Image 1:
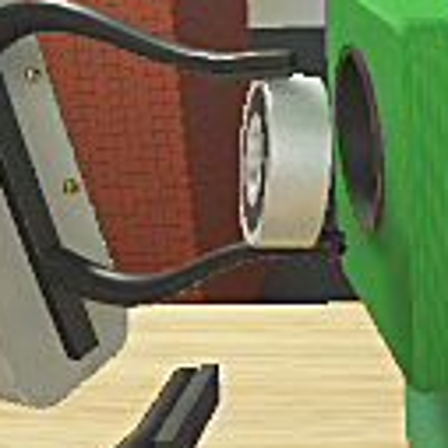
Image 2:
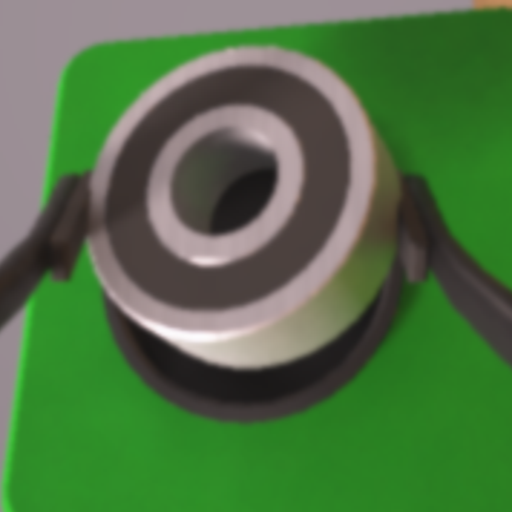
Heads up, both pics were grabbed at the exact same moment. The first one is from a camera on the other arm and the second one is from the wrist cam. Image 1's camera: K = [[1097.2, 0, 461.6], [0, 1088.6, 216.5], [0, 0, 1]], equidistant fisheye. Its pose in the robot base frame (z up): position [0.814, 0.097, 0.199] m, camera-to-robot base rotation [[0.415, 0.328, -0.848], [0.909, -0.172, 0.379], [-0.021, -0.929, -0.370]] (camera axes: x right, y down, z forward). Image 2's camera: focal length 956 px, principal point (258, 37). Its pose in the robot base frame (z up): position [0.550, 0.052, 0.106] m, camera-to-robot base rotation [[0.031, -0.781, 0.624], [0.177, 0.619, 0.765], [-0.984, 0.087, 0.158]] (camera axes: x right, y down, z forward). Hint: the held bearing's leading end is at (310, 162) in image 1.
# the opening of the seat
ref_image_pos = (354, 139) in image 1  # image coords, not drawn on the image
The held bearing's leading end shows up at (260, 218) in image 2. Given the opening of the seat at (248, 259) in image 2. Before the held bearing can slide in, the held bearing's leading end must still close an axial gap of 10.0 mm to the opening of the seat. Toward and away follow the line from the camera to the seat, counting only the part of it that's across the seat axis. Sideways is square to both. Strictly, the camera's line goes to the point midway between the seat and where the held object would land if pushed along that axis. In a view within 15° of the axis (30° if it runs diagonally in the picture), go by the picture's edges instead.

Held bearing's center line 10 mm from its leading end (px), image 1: (262, 160)
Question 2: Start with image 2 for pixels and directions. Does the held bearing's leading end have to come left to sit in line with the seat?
Yes
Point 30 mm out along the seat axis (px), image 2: (195, 164)
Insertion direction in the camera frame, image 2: [0.18, 0.53, 0.83]
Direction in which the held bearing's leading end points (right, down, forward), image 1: [0.93, 0.03, 0.36]
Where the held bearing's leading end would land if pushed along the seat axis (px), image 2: (274, 246)
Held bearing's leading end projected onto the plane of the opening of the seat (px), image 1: (357, 156)
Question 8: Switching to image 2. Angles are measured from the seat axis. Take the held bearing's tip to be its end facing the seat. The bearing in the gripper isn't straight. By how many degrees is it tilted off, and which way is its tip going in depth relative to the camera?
5.5°, tip toward the camera
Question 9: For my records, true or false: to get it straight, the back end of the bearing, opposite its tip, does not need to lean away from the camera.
True
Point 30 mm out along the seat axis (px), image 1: (212, 156)
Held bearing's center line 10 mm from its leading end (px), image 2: (229, 186)
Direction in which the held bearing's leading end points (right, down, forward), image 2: [0.35, 0.52, 0.78]
